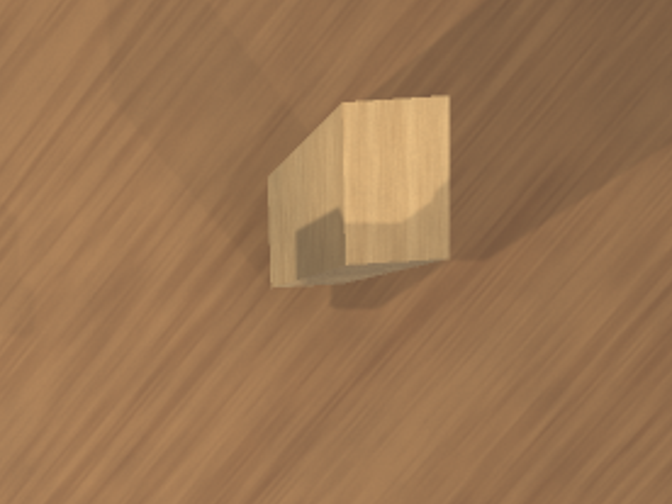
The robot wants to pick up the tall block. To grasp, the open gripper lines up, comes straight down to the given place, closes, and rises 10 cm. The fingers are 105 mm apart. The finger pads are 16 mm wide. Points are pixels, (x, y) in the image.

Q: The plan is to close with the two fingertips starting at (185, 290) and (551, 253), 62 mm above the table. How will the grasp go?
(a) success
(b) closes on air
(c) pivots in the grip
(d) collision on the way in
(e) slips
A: a
